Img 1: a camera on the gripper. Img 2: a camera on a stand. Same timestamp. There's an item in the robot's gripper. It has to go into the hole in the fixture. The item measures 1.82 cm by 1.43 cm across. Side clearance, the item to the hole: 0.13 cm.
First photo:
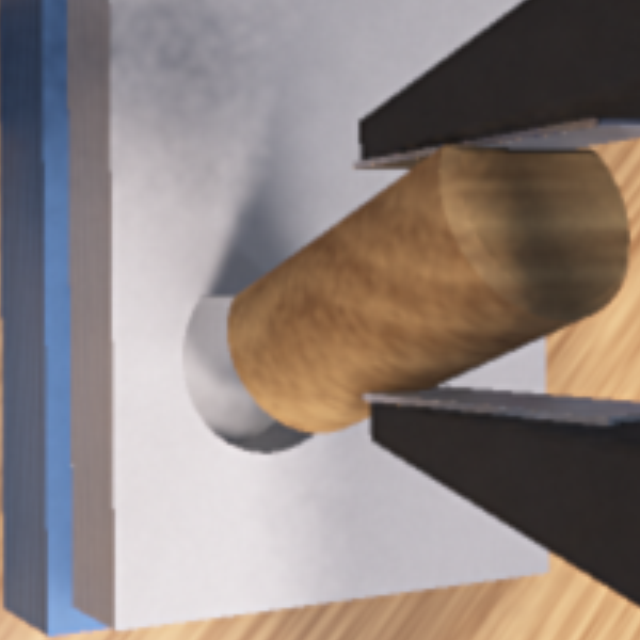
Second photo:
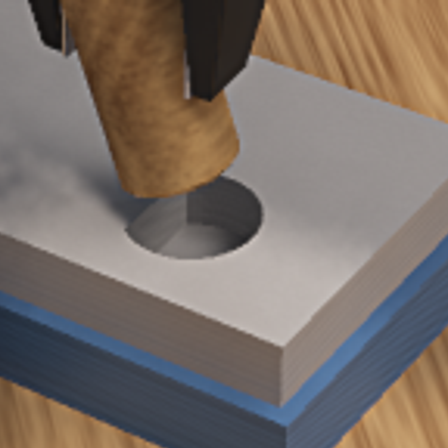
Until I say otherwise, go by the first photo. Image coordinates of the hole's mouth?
(268, 356)
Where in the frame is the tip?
(302, 347)
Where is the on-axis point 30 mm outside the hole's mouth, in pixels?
(451, 367)
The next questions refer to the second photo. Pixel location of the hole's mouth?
(192, 215)
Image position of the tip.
(180, 168)
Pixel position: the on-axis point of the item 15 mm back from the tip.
(151, 76)
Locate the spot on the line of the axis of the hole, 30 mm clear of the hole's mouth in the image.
(192, 40)
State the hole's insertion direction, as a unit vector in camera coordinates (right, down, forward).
[0.07, 0.66, 0.75]
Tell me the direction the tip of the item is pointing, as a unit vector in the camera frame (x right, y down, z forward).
[0.33, 0.76, 0.57]
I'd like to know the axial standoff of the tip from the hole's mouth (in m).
0.009
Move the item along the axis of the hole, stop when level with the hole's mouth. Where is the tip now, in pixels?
(180, 216)
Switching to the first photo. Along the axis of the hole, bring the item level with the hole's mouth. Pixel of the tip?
(258, 345)
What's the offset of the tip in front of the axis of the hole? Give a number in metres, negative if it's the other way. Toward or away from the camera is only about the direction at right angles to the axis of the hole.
0.001
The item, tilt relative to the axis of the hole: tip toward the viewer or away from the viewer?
away
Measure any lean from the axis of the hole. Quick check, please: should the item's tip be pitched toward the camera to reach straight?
Yes
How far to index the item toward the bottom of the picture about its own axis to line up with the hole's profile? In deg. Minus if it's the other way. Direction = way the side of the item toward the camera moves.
-1.8
